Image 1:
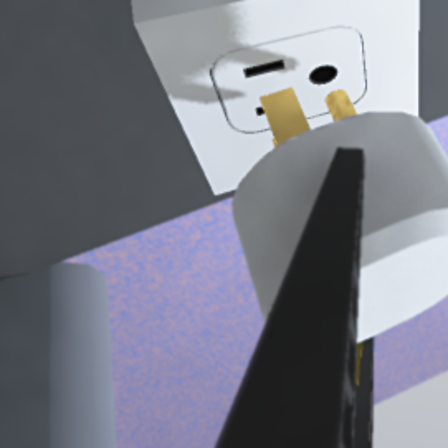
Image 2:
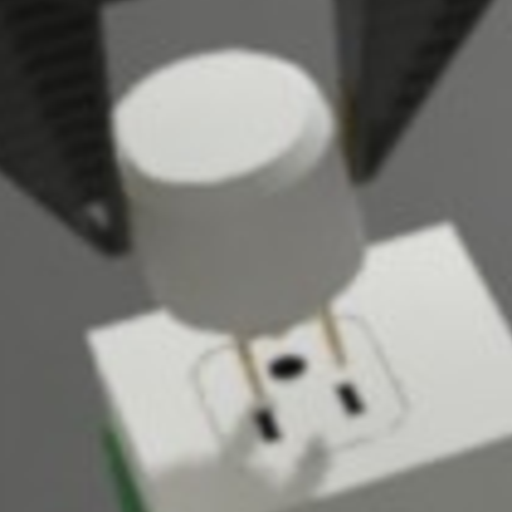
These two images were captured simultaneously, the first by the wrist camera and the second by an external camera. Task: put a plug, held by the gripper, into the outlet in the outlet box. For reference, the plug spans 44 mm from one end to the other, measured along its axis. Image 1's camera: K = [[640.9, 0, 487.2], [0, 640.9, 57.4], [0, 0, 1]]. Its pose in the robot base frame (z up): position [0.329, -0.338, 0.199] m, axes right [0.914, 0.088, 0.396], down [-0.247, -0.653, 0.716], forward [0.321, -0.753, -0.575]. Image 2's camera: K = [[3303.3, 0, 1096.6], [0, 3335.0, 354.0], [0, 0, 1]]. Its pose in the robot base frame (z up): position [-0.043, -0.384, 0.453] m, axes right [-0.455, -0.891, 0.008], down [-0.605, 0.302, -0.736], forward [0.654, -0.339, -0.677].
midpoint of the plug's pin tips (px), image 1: (307, 105)
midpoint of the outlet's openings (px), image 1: (295, 82)
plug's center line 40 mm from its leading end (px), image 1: (382, 275)
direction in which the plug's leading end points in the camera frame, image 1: [-0.48, -0.65, 0.60]
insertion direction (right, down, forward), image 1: [-0.40, -0.72, 0.57]
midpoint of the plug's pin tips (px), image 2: (287, 353)
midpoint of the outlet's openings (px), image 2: (298, 391)
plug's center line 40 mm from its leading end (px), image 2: (218, 136)
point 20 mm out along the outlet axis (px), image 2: (277, 291)
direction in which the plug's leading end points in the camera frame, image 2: [0.09, 0.76, 0.64]
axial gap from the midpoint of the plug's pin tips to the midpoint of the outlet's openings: 7.0 mm
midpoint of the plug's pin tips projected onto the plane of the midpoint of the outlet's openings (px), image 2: (295, 388)
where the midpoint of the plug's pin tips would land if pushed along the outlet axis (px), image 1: (299, 80)
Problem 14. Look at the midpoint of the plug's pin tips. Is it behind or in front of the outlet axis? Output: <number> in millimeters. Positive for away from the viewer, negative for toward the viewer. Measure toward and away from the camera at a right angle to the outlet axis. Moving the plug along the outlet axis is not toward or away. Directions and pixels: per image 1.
-0.3
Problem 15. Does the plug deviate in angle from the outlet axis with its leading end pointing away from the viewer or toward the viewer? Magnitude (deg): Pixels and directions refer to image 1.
away, 4 degrees
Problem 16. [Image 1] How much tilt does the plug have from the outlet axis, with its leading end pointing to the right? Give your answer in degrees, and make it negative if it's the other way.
-5
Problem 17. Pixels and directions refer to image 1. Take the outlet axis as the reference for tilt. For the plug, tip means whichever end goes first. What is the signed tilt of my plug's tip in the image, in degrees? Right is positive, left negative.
-5°
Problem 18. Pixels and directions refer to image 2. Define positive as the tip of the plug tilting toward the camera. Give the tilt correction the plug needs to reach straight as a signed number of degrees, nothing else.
-4
